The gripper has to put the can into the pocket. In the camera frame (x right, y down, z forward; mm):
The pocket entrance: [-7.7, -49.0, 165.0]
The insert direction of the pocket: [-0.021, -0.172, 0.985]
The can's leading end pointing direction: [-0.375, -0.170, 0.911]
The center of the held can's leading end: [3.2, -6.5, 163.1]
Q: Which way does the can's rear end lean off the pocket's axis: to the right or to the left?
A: right
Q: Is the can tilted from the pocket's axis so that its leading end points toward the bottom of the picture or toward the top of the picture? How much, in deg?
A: 1 degree up
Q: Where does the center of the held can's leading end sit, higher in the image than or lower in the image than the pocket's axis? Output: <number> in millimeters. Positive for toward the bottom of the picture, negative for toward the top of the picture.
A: 41.5
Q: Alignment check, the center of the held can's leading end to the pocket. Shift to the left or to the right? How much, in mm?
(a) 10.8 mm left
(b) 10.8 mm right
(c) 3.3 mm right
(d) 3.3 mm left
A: a
